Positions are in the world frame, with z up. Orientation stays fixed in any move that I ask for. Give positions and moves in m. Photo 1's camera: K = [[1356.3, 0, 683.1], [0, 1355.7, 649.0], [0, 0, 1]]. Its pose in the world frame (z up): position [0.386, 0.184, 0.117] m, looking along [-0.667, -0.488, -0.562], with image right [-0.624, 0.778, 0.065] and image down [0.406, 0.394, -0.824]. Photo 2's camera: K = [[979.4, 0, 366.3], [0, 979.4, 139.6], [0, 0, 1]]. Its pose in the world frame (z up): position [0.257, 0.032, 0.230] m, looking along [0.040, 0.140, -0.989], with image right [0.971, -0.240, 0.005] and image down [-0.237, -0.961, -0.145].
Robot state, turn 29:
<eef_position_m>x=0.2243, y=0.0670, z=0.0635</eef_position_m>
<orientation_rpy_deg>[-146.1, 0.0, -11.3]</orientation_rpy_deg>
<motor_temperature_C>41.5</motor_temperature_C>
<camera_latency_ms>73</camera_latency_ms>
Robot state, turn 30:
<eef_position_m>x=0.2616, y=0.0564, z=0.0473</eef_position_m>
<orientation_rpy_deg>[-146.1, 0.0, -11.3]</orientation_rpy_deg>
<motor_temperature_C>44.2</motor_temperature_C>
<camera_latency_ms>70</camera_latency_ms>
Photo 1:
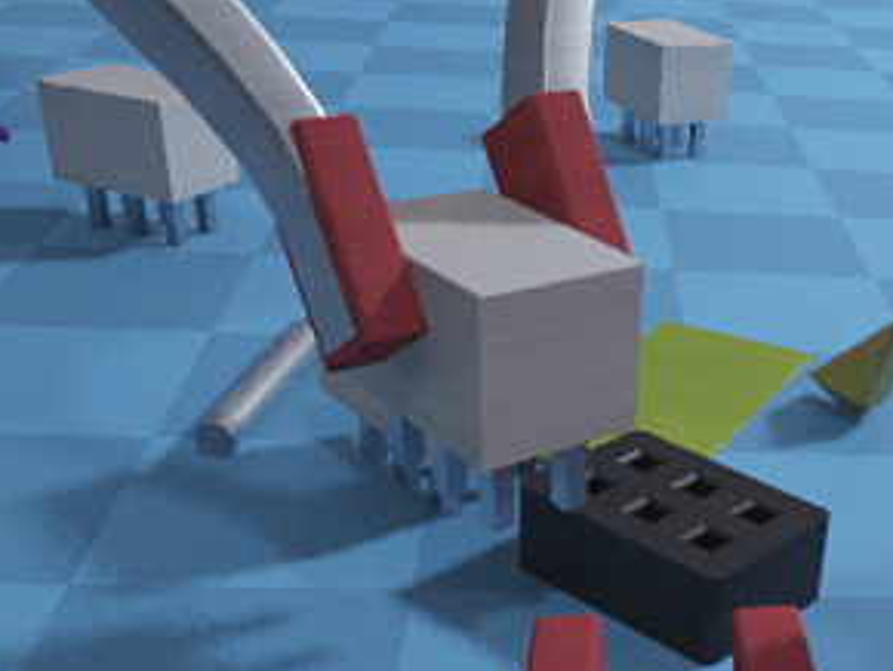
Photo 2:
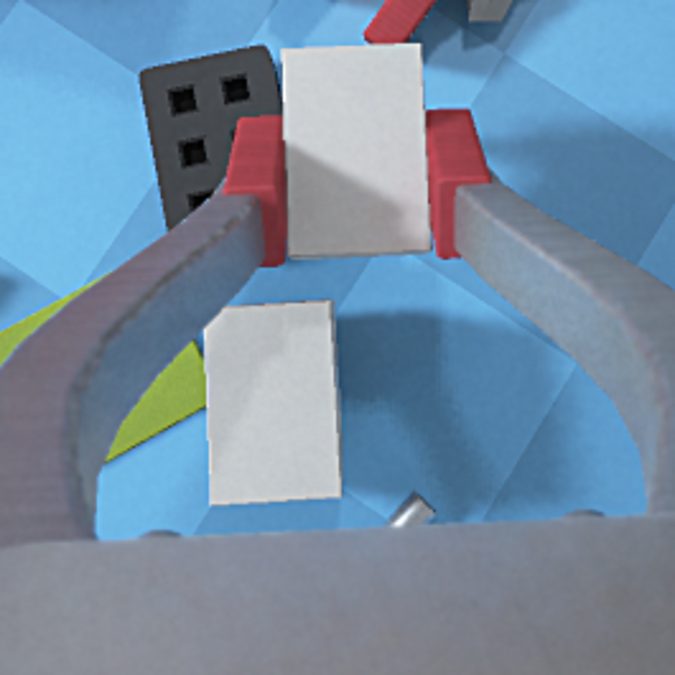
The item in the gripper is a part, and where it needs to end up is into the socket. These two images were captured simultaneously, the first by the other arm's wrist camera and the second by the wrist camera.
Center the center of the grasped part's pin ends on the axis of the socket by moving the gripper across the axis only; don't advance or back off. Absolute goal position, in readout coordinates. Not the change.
x=0.2338, y=0.0698, z=0.0473

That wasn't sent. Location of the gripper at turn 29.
x=0.2243, y=0.0670, z=0.0635
